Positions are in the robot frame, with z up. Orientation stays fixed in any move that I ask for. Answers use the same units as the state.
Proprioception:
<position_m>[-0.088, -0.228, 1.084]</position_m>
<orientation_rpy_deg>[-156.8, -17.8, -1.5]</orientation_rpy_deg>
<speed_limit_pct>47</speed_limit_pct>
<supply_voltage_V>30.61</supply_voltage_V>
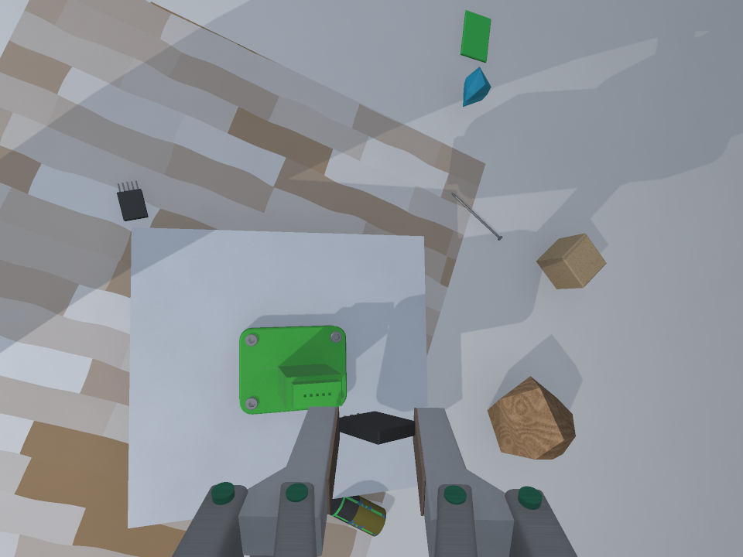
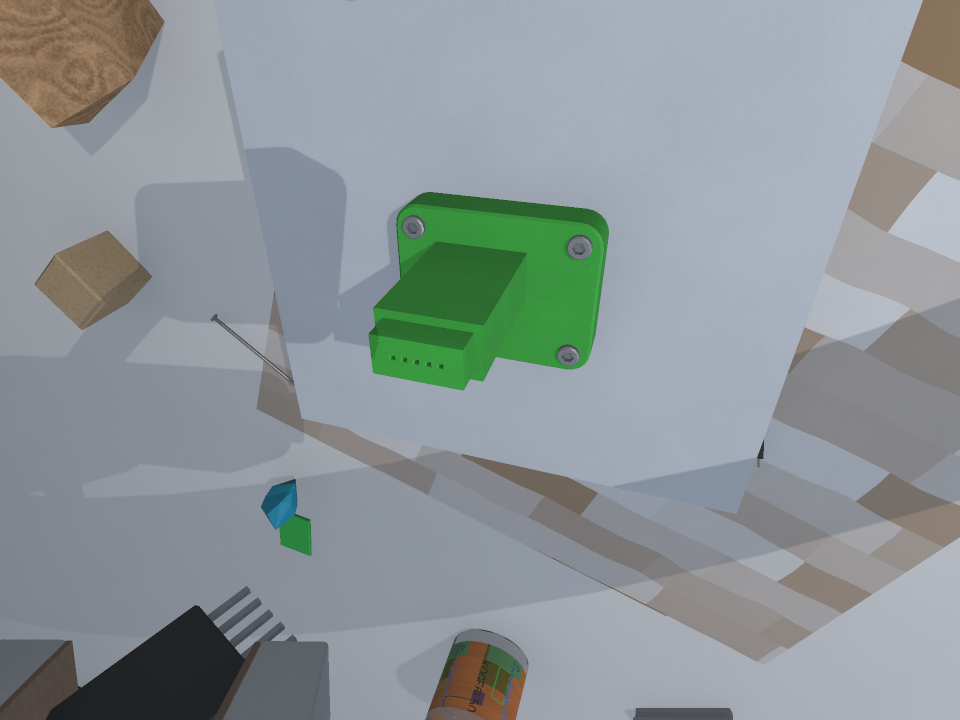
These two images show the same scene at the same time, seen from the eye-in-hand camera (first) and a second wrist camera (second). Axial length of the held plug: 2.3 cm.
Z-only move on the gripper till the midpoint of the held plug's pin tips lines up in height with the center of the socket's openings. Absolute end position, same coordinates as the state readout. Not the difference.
[-0.088, -0.228, 1.031]

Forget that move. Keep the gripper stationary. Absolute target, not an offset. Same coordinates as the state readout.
[-0.088, -0.228, 1.084]
